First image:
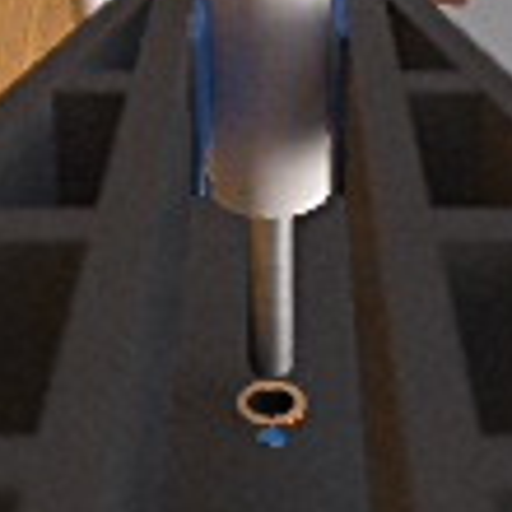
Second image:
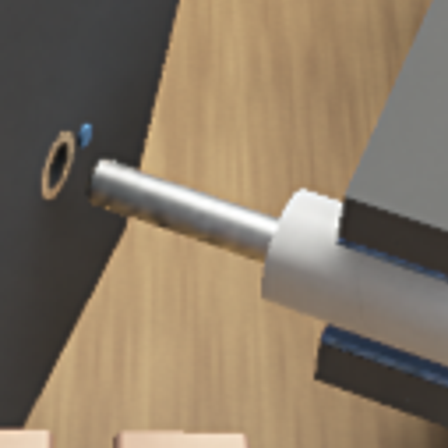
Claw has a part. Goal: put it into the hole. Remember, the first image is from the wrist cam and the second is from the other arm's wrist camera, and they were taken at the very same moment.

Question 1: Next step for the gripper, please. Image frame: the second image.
It's lined up and straight, so guide it straight in.
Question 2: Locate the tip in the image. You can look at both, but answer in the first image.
(270, 368)
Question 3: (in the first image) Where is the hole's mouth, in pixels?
(271, 402)
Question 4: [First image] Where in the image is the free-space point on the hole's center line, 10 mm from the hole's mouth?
(271, 306)
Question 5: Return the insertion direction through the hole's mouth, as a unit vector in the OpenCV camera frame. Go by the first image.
[0.00, 0.93, 0.36]
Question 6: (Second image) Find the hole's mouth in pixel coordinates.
(57, 165)
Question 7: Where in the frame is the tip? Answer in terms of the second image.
(93, 179)
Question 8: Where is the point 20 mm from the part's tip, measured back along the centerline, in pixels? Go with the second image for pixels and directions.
(305, 253)
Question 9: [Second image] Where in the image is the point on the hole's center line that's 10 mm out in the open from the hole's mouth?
(161, 201)
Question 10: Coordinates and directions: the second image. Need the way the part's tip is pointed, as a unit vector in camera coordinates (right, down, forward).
[-0.89, -0.34, 0.29]
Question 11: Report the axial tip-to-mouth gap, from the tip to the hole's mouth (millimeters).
3.5
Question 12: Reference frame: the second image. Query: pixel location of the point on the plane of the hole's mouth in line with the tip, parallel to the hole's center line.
(57, 167)
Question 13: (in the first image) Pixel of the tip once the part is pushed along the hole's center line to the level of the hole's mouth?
(270, 402)
